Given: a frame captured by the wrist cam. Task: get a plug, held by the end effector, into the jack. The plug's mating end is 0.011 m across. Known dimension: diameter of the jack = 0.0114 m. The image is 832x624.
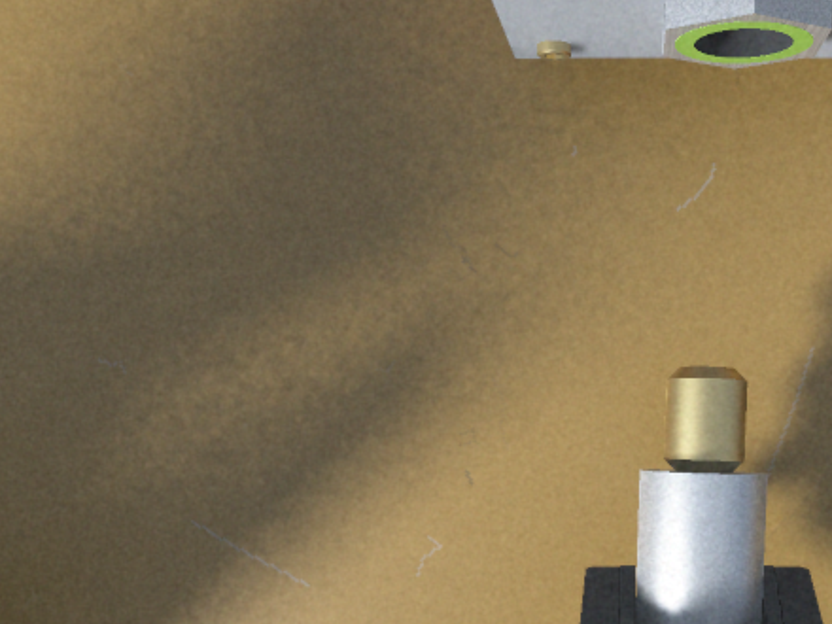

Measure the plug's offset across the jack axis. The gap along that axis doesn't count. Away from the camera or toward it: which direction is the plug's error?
Away from the camera.
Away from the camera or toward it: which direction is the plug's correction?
Toward the camera.
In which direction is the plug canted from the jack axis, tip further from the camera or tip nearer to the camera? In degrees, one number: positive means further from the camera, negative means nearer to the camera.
5
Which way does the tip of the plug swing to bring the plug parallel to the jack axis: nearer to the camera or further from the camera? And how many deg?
nearer, 5 degrees
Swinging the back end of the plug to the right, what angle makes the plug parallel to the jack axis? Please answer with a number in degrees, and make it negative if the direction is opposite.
1
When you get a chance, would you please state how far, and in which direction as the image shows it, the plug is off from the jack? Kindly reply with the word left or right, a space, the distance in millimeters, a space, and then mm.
left 4 mm
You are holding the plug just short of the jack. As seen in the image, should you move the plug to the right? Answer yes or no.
Yes
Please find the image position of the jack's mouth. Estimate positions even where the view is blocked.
[743, 43]
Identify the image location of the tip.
[707, 368]
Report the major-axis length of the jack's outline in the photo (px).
100 px
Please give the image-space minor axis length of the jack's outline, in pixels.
29 px
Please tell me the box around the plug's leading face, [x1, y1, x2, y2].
[679, 366, 735, 370]
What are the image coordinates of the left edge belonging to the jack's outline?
[694, 44]
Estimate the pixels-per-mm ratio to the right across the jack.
8.7
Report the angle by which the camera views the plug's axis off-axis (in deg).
86 degrees
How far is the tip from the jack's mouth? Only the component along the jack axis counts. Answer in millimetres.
37 mm
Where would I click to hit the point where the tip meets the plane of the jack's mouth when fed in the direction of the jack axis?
[711, 77]
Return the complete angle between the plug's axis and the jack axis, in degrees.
5 degrees
